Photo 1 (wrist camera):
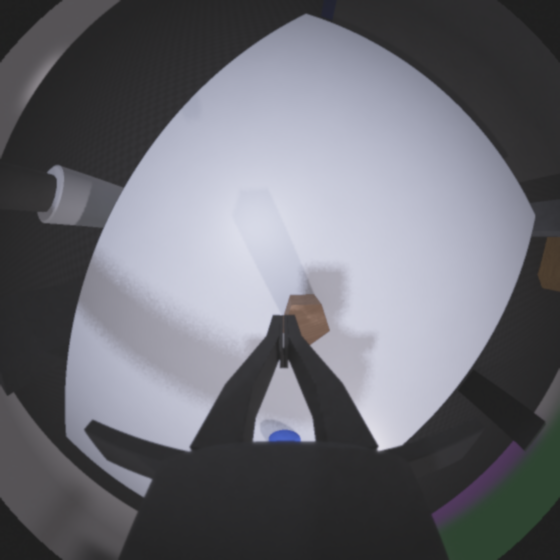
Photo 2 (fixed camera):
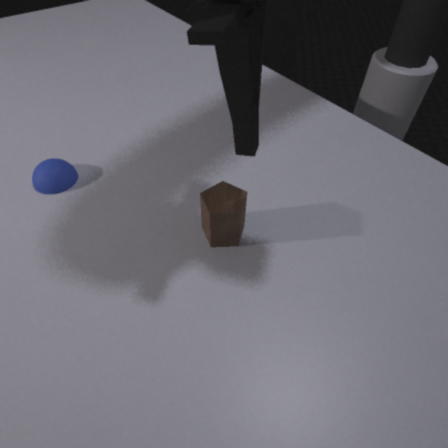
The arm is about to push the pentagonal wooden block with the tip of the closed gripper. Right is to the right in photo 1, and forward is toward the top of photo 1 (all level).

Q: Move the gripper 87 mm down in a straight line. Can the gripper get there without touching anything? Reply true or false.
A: false
